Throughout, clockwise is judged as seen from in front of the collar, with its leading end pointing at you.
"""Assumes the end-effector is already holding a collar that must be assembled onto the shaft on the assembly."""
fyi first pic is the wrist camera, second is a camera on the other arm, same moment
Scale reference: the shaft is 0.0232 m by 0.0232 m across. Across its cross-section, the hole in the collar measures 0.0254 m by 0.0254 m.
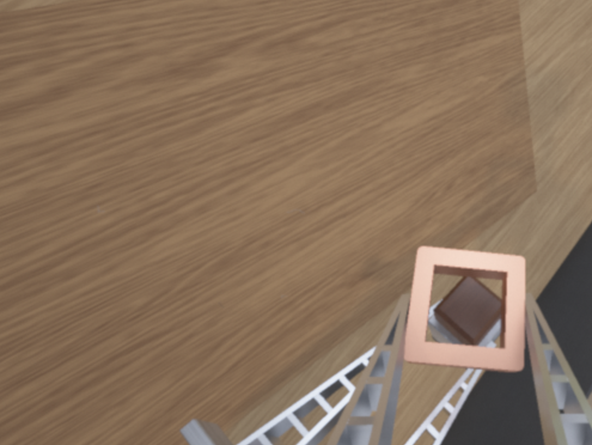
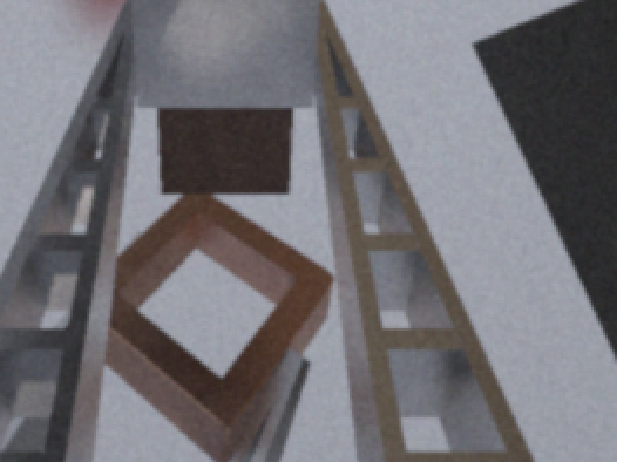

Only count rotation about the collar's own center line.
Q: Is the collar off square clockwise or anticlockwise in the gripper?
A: Anticlockwise

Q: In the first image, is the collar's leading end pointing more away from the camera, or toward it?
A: Away

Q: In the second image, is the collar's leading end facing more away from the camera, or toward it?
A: Toward
